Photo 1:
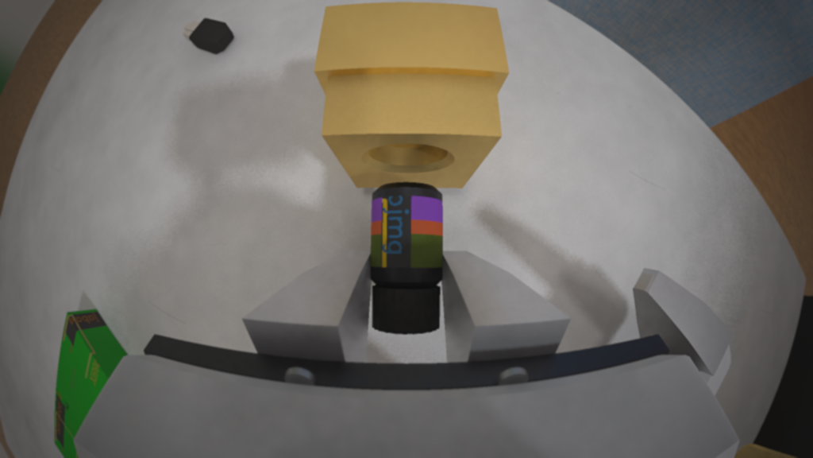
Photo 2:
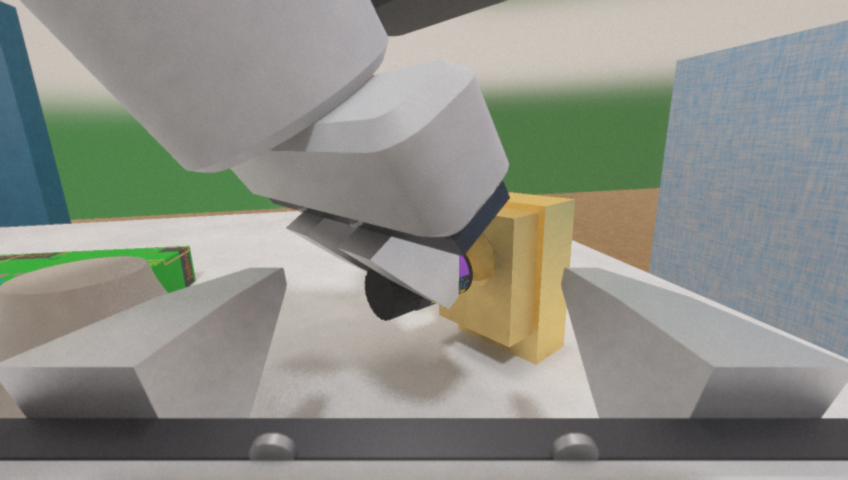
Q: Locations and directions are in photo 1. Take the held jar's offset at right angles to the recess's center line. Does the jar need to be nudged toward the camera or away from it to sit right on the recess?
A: Toward it
